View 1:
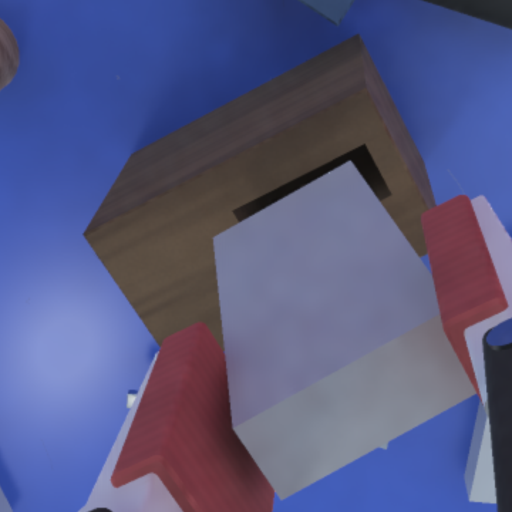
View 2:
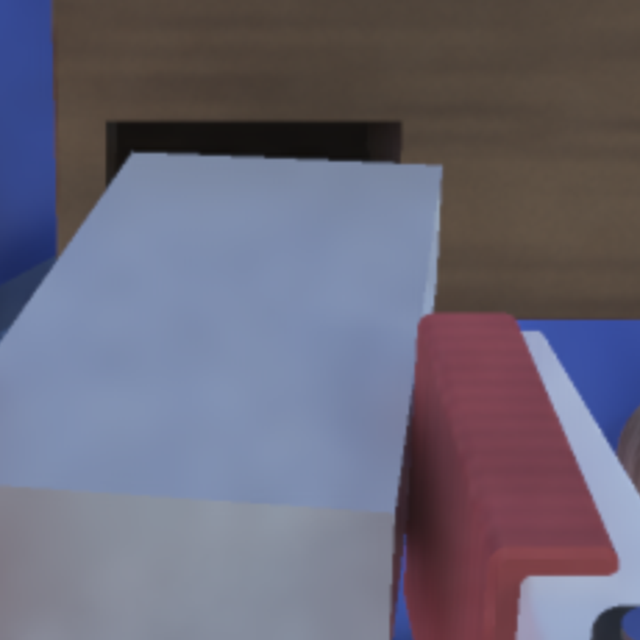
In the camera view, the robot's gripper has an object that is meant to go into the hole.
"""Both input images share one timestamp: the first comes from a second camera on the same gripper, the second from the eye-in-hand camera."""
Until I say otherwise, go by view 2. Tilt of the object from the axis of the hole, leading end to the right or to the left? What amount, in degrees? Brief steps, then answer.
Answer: Leading end at (284, 217)
50 mm back along its center line: (211, 410)
If it were straight, that would be at (318, 410)
The difference has a component of 105.1 px to the left
At about 13.18 px/mm, that's 105.1 / 13.18 = 8.0 mm
Its rear end leans asin(8.0 / 50) = 9° that way, so its leading end points to the right
Answer: Right, 9 deg
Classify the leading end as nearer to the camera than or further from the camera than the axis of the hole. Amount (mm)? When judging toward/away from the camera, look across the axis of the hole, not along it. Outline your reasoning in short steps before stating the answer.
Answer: View 2: leading end at (284, 217), hole at (253, 178)
View 1: leading end at (296, 224), hole at (311, 202)
Let g be the gap along the axis, d the offset away from view 2's camera, and s the offset to the right in view 2
s ≈ 2.6 mm
In view 2 it looks 4.3 mm out along the axis: 0.27 g + 0.96 d - 0.02 s = 4.3
In view 1 it looks 4.5 mm out along the axis: 0.34 g - 0.72 d + 0.61 s = 4.5
Solving: g = 11.4 mm, d = 1.3 mm
Answer: Further, 1.3 mm
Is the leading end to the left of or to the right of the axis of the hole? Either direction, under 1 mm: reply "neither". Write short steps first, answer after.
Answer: Leading end at (284, 217), hole at (253, 178)
Gap along the axis ≈ 11.3 mm
Pushed straight in, it lands at (279, 186)
Its miss has a component of 24.4 px to the right
Scale that way ≈ 9.55 px/mm
Offset = 24.4 / 9.55 = 2.6 mm
Answer: Right
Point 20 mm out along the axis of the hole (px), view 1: (310, 239)
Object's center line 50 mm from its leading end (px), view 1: (332, 319)
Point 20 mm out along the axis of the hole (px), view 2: (260, 235)
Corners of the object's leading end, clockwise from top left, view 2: (132, 152), (442, 165), (436, 283), (133, 267)
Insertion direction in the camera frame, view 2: [0.00, -0.37, 0.93]
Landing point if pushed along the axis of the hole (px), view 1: (298, 205)
